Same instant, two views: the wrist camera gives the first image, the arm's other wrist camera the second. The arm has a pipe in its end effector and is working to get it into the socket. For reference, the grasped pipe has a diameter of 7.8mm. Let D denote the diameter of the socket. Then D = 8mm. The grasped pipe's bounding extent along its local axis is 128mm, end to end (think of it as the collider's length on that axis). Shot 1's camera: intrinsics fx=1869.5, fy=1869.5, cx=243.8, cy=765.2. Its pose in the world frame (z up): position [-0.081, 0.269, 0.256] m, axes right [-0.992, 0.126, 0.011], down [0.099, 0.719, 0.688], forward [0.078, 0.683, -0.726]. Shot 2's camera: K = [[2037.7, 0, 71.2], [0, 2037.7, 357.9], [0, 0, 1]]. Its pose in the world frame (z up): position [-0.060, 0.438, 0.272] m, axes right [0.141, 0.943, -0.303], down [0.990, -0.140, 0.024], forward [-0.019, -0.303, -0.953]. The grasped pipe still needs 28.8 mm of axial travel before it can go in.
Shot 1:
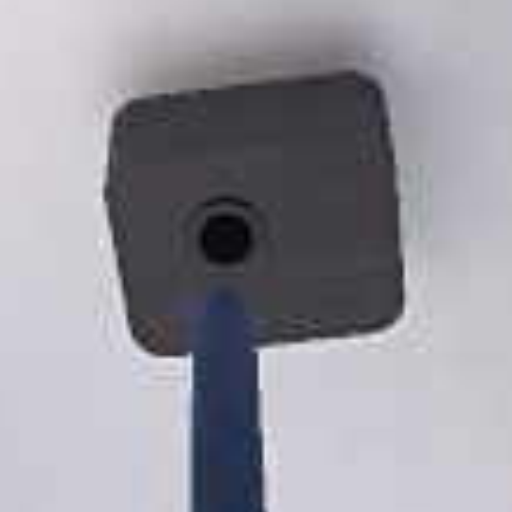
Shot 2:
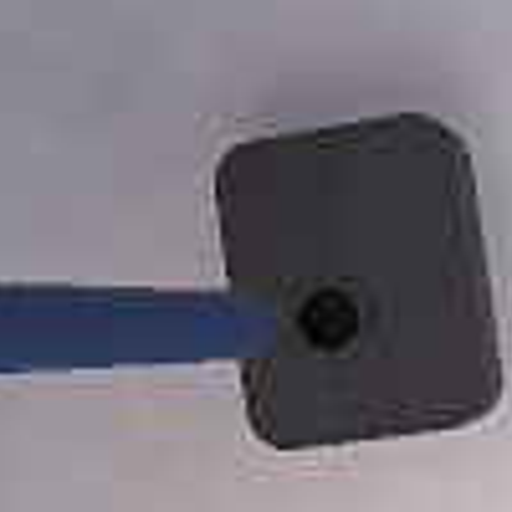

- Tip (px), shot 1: (223, 315)
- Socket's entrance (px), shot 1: (226, 239)
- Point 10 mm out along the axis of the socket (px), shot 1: (227, 275)
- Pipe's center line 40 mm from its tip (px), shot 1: (227, 464)
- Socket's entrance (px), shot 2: (328, 318)
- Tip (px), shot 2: (238, 325)
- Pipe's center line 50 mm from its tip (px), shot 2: (44, 327)
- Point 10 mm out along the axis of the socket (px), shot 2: (313, 319)
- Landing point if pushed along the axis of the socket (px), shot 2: (289, 323)
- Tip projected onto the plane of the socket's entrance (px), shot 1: (223, 206)
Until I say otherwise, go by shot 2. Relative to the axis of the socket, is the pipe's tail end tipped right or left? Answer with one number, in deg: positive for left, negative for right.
+7
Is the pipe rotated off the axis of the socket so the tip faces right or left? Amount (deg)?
Right, 7°
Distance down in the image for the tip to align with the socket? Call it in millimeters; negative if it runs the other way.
-1
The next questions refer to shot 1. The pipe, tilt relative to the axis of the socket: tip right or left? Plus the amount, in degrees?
0°
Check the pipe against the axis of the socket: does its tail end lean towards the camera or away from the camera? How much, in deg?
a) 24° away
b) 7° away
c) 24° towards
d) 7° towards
d
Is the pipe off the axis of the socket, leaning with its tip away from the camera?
Yes
